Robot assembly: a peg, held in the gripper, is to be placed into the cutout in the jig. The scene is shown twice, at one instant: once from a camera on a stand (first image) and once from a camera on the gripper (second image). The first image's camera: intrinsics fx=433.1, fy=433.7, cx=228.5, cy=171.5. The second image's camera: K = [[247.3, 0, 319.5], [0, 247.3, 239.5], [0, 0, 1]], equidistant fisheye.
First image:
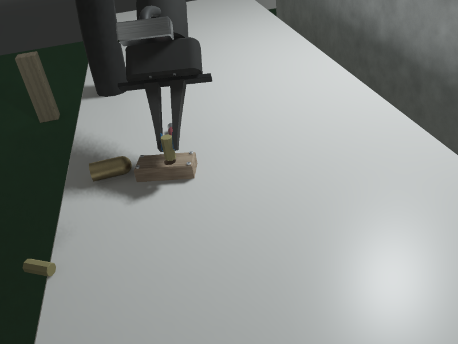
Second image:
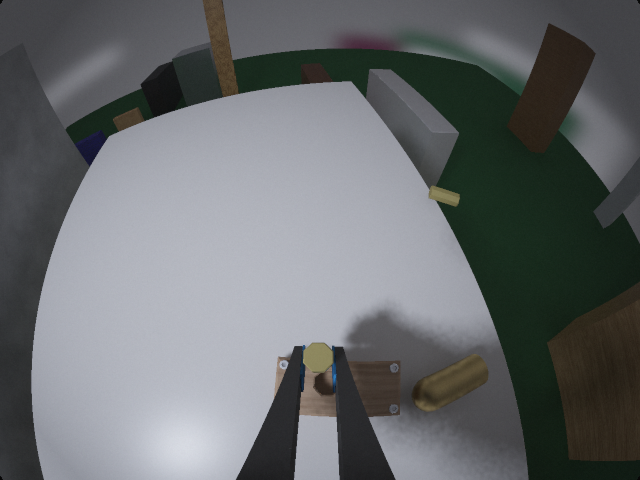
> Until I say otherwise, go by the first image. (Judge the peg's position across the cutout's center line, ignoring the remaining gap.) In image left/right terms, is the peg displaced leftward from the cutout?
No

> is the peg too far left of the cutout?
no

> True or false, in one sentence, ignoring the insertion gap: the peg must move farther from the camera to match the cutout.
True, it must move farther from the camera.

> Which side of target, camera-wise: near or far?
Near.

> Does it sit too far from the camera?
No.
